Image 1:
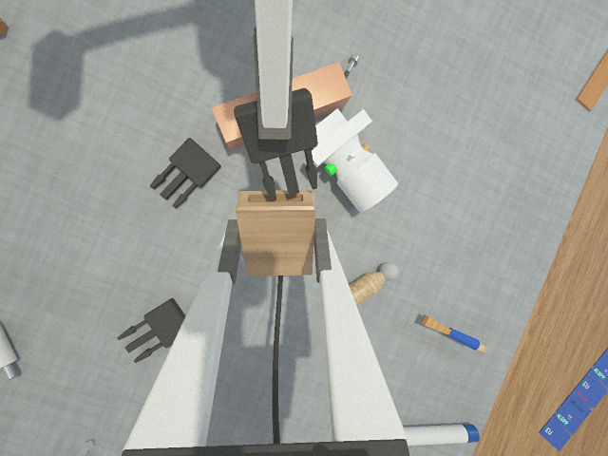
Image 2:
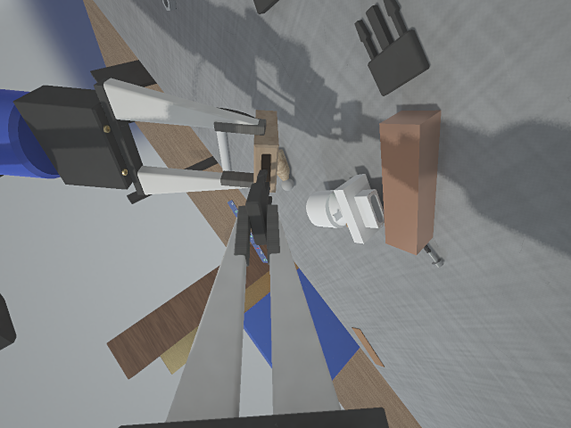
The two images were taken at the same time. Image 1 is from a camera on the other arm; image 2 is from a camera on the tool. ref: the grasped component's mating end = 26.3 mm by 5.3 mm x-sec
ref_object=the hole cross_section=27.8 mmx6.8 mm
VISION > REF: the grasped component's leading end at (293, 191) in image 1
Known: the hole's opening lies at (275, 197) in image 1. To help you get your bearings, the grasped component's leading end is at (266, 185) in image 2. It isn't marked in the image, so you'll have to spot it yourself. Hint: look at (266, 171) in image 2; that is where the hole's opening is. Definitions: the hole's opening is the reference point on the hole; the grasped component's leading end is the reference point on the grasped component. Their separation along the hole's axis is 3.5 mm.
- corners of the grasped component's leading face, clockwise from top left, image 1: (269, 194), (314, 182), (317, 188), (271, 201)
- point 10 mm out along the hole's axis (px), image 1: (274, 181)
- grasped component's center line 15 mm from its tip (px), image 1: (287, 167)
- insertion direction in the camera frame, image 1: [-0.01, 0.74, 0.67]
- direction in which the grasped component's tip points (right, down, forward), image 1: [0.15, 0.65, 0.74]
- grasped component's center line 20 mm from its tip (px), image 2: (262, 200)
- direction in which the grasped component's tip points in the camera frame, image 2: [0.05, -0.57, 0.82]
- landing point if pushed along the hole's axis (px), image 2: (266, 182)
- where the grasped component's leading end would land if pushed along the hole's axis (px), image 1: (293, 197)
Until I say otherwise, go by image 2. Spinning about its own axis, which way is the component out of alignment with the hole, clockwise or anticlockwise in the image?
It's out anticlockwise.
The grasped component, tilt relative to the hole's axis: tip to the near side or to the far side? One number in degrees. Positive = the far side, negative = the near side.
10
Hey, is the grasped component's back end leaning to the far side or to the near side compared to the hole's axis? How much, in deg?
10 degrees to the near side
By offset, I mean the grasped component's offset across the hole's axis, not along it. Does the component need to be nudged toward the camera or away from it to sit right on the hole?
Toward it
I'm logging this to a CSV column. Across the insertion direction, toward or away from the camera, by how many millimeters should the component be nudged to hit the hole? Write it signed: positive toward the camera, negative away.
9
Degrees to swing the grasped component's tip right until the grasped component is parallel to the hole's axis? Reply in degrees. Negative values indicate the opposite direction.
-6
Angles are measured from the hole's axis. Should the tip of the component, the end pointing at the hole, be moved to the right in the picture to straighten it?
No
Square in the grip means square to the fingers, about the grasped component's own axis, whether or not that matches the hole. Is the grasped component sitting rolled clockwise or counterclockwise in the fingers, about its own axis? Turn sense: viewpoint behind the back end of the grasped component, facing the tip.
counterclockwise
